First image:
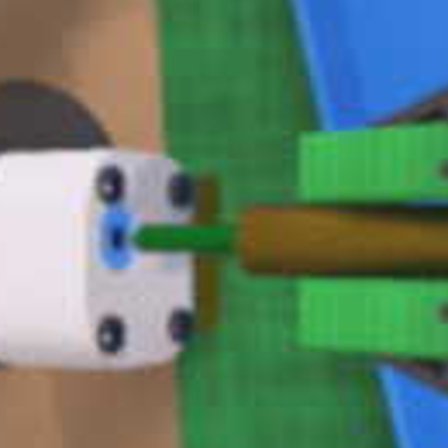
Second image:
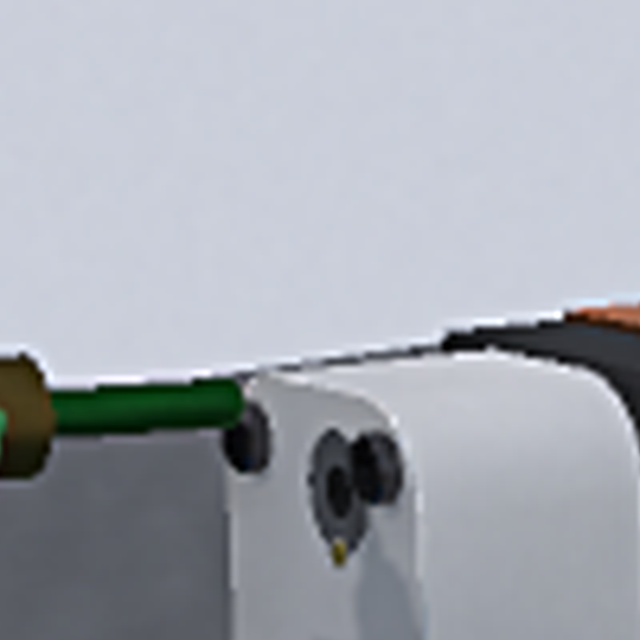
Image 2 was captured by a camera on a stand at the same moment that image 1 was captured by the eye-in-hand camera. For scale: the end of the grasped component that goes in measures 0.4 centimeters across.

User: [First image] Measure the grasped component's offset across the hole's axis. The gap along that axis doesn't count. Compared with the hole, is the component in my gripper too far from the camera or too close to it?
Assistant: It's too close to the camera.

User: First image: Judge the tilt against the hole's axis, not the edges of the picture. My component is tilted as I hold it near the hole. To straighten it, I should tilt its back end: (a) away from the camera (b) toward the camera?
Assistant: a
